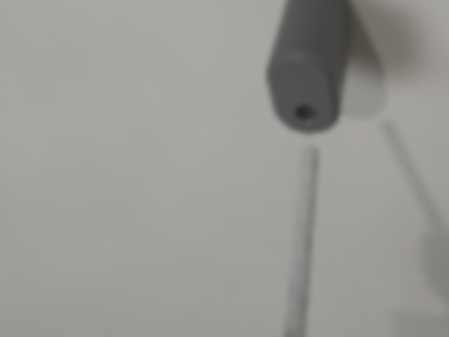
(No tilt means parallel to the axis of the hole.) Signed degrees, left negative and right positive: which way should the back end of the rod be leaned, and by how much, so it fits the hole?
-5°
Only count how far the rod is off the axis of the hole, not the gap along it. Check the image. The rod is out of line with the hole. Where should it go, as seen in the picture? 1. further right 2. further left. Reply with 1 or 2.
2
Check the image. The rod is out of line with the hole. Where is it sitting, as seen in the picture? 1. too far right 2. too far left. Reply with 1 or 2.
1
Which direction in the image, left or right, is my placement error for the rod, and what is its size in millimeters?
Right, 2.7 mm
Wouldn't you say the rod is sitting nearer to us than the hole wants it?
Yes
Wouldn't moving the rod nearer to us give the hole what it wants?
No
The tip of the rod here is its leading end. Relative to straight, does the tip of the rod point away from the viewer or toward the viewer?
toward
